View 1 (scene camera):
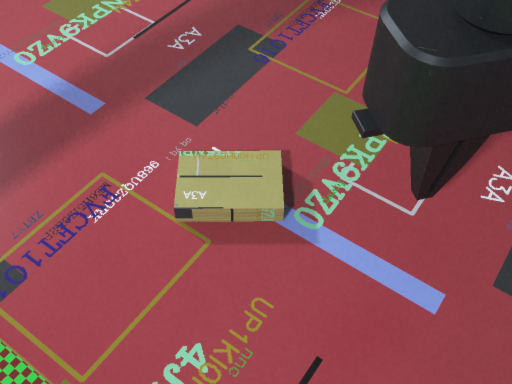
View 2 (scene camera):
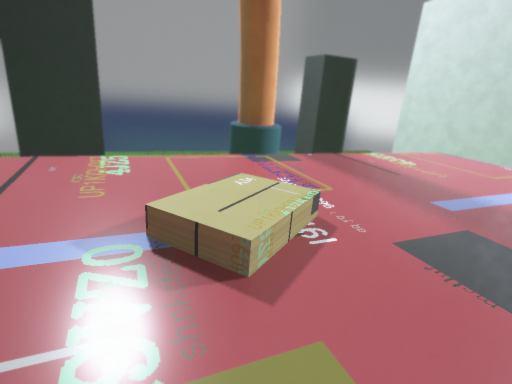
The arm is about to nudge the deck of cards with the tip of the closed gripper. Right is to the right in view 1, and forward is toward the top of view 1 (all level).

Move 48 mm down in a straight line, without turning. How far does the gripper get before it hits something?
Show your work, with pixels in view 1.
Path of the gripper's tip: [421, 194] to [404, 234]
Height above the table: 63 mm to 14 mm
Nothing is in the way.
Answer: All the way
